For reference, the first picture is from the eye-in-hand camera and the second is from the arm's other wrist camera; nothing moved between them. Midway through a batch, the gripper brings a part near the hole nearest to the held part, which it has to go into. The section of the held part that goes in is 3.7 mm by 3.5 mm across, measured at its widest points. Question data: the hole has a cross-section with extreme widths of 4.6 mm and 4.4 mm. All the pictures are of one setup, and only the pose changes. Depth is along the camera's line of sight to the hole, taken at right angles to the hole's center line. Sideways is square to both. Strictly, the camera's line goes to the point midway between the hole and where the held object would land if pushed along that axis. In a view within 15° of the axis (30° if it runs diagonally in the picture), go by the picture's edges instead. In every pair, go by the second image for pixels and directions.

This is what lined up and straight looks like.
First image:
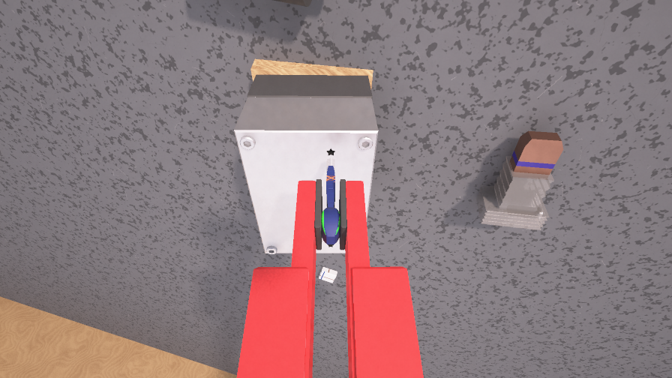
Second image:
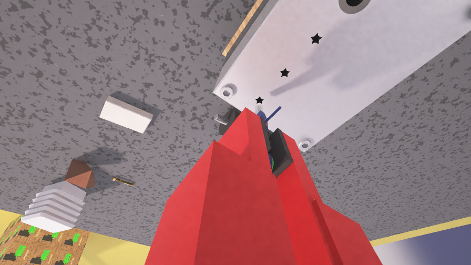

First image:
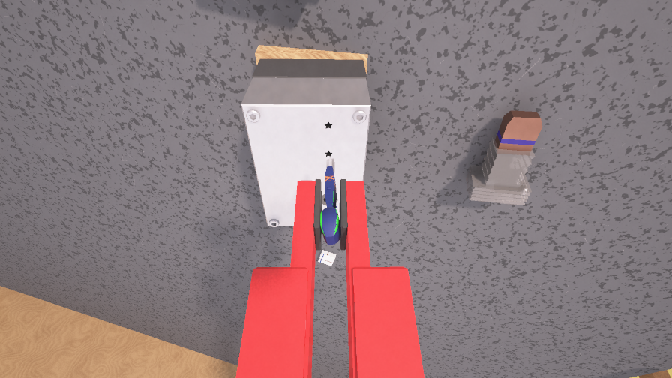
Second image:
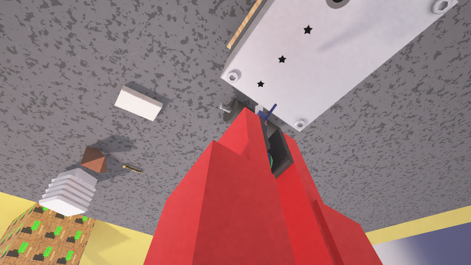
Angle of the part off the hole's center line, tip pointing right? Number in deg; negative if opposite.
0

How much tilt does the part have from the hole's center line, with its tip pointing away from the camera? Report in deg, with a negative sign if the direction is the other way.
0

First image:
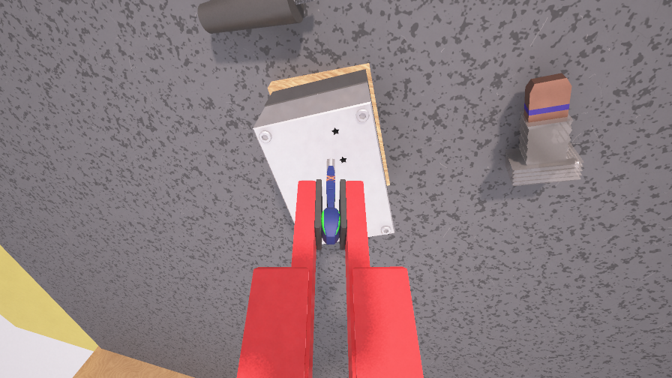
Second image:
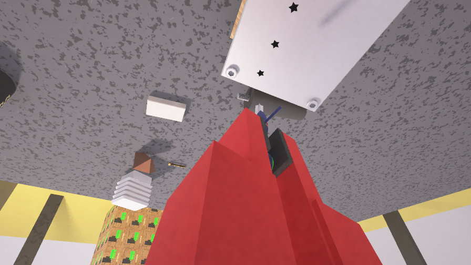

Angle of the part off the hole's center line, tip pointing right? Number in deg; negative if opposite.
-2

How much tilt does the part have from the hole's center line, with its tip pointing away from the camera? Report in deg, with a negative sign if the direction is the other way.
+7

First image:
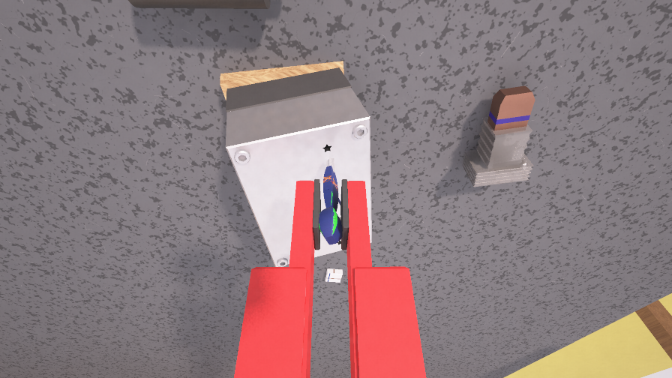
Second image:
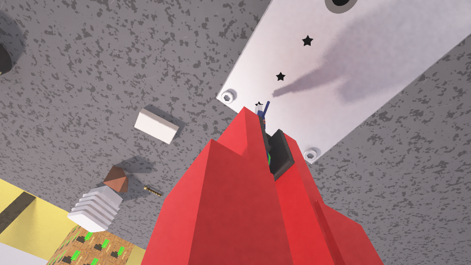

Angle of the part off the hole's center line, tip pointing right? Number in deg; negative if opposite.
-13

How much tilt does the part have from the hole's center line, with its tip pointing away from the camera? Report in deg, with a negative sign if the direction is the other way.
-2

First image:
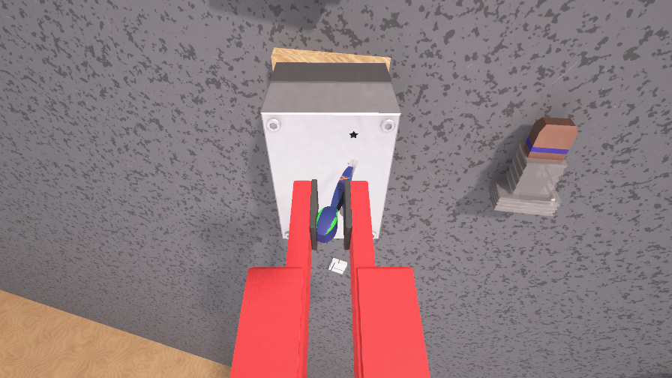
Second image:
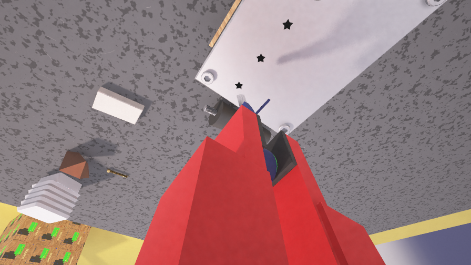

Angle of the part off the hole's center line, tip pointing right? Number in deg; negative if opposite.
-17

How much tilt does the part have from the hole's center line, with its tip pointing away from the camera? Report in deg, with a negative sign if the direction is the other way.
-7

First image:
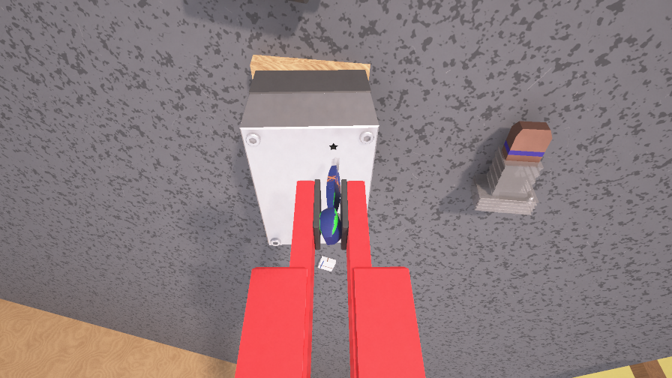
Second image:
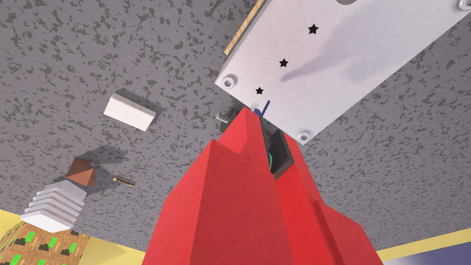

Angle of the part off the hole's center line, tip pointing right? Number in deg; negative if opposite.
-4

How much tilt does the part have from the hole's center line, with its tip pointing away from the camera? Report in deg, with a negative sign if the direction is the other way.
-4
